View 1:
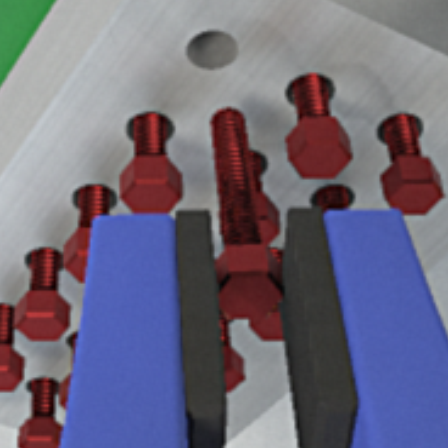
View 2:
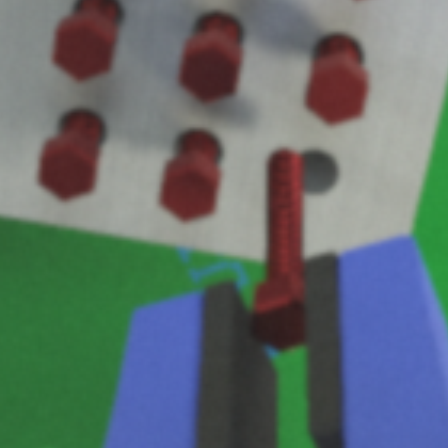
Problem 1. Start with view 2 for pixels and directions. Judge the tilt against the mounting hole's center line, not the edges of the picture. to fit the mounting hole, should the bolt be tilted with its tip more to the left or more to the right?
right
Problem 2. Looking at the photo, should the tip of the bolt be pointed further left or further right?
It should be pointed further right.
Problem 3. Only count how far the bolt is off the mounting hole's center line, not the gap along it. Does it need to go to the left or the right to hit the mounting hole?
right
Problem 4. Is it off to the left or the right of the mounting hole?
left
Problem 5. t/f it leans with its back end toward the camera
false
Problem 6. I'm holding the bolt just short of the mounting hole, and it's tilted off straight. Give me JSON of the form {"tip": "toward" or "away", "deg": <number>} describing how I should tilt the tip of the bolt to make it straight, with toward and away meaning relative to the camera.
{"tip": "away", "deg": 8}
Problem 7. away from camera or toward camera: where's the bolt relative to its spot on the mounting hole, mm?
toward camera, 2.9 mm
